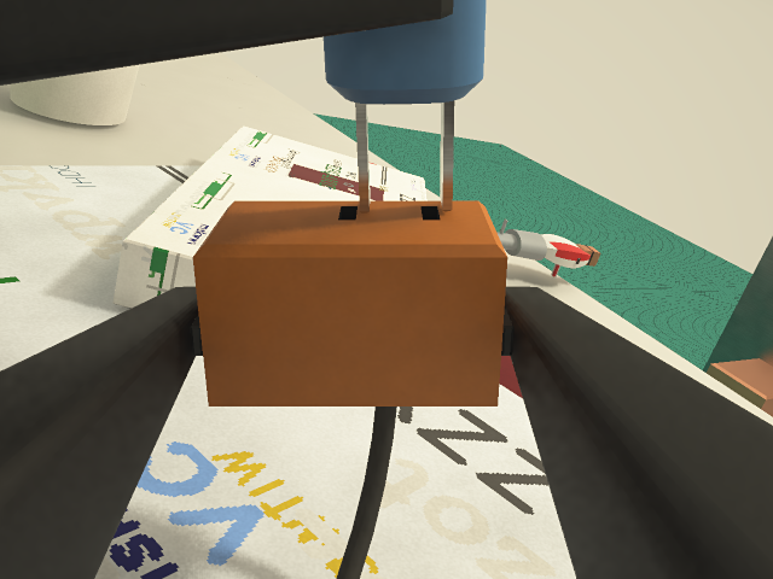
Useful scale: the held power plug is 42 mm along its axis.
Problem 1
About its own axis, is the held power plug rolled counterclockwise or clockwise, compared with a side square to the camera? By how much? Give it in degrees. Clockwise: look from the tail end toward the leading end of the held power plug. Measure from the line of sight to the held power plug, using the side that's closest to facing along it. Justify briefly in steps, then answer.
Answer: Across its leading end, its midline runs from (360, 206) to (450, 204)
Square to the camera, that would run from (360, 206) to (450, 205)
So it's rolled about 1° counterclockwise
So: Counterclockwise, 1°
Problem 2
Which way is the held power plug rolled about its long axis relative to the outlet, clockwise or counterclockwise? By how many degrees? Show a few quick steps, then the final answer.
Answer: Across its leading end, its midline runs from (360, 206) to (450, 204)
Matched to the outlet, that would run from (360, 206) to (450, 204)
So it's rolled about 0°
So: 0°
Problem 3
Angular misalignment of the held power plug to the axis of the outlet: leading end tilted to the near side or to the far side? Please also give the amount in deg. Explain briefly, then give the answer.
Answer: If it were straight, the held power plug would be seen about 74° from end-on
It's seen about 69° from end-on
Its tail end leans 74 - 69 = 5° to the near side, so its leading end points to the far side
So: Far side, 5°
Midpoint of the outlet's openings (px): (389, 212)
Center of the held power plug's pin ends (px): (405, 205)
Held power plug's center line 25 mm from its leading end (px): (403, 40)
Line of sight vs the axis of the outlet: 73°
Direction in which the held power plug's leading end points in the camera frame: [0.02, 0.89, 0.45]
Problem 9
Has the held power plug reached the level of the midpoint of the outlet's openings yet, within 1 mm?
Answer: Yes
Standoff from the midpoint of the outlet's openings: 0.5 mm
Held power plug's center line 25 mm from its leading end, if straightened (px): (407, 38)
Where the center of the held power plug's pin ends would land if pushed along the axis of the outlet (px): (405, 209)
